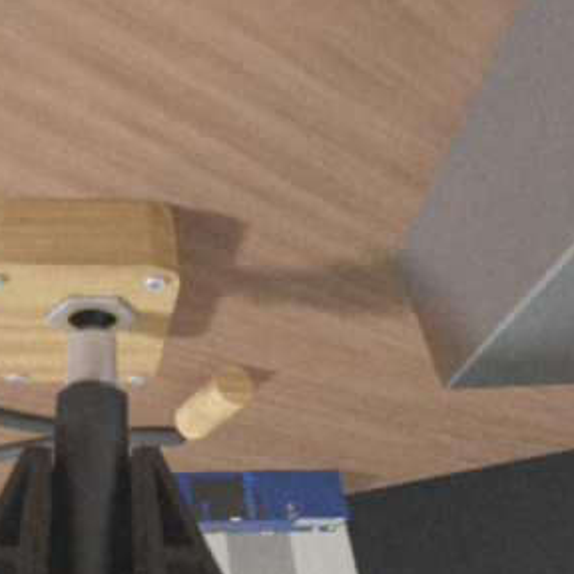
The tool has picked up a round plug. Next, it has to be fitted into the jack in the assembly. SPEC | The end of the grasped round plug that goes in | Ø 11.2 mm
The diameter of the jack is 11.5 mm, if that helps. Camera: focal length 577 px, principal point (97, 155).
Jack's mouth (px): (92, 319)
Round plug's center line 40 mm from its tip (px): (90, 545)
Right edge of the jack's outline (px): (117, 320)
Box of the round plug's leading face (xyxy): [75, 326, 109, 340]
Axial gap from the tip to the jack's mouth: 3 mm
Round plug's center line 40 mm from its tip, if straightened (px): (90, 545)
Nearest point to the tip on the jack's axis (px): (92, 331)
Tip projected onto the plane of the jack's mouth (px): (92, 321)
